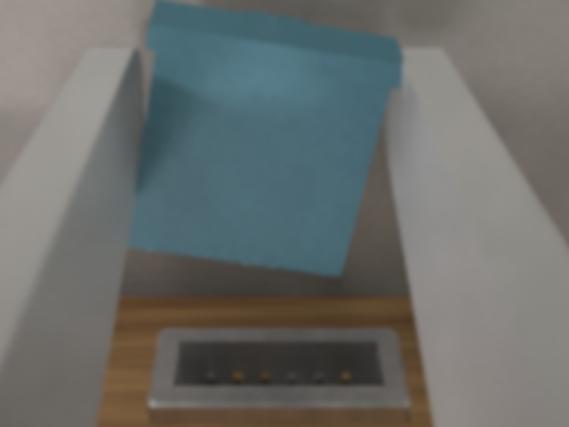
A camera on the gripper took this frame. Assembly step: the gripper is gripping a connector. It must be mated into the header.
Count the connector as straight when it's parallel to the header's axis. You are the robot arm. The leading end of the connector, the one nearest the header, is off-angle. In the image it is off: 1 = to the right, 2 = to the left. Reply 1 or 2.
2

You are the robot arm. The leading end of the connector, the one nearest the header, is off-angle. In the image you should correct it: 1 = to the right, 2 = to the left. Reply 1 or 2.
1

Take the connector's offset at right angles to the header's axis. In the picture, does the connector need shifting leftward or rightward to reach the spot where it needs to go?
It needs shifting rightward.

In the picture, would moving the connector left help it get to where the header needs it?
No
